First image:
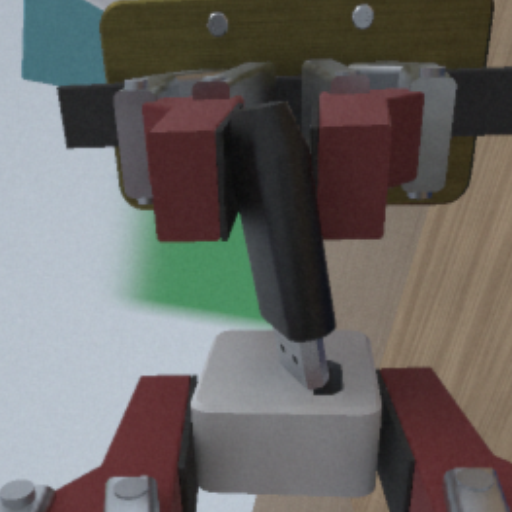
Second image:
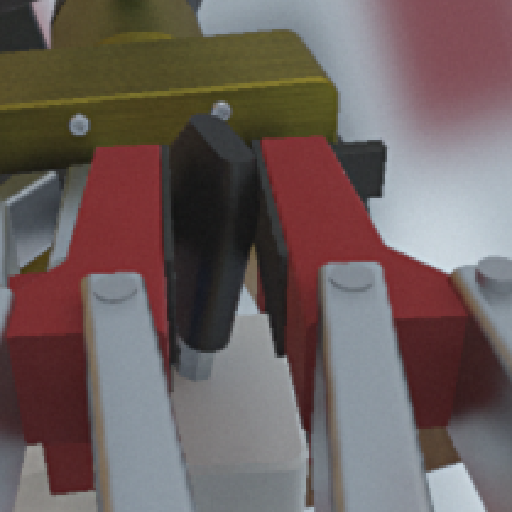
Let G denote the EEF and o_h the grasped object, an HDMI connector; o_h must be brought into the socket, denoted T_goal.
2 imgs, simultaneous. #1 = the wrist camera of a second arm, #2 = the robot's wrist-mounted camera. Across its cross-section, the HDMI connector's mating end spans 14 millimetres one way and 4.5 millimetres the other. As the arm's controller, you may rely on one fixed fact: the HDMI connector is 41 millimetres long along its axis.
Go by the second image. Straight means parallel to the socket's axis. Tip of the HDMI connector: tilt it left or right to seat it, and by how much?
Right by 10°
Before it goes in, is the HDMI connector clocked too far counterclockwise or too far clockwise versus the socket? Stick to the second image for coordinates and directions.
counterclockwise
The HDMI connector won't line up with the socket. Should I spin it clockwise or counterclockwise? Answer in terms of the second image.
Spin it 21° clockwise.
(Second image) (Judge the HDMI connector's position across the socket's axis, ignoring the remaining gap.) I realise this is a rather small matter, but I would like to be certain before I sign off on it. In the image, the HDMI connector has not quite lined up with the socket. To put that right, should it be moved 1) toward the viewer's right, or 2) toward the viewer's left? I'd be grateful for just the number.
2
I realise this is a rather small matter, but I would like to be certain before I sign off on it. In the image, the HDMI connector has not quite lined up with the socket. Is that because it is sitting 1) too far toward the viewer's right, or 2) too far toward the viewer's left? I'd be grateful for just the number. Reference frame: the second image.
1
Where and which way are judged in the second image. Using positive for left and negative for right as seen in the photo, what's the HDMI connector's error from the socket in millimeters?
-3.7 mm
